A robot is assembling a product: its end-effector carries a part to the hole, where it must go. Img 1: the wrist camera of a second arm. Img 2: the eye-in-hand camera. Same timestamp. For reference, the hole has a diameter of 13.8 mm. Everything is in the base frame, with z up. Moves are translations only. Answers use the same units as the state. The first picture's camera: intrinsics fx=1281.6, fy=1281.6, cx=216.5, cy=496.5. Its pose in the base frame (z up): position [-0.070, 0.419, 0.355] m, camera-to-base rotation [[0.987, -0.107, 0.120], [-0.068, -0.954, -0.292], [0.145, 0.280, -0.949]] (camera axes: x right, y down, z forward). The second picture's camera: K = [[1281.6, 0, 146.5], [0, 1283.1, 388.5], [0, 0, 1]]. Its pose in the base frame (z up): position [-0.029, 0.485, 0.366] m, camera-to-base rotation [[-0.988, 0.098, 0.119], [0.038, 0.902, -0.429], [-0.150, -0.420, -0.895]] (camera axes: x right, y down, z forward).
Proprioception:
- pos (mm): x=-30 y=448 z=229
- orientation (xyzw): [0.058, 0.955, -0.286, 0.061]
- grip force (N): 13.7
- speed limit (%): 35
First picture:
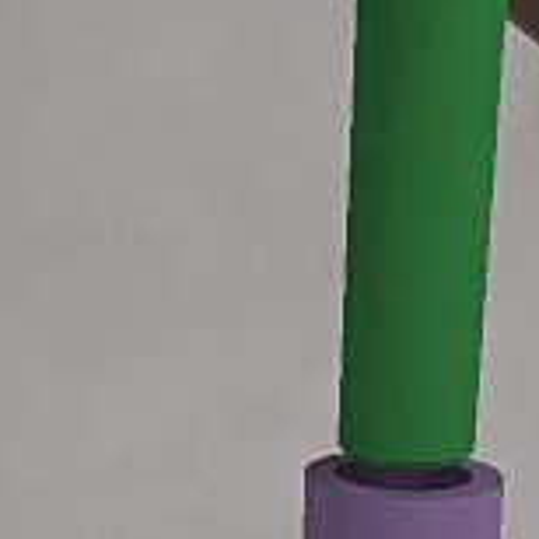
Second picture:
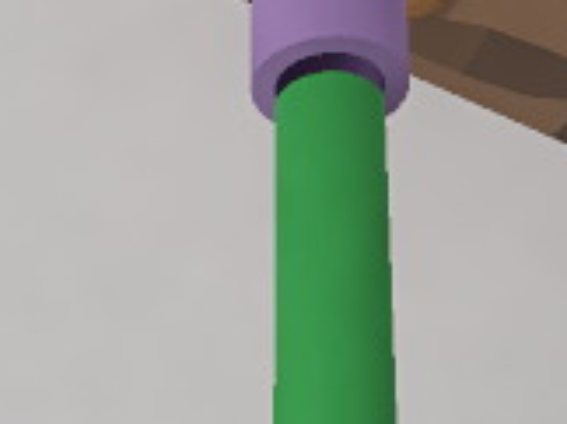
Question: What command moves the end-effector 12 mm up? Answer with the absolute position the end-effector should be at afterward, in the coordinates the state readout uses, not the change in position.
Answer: x=-30 y=448 z=241
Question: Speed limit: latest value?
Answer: 35%
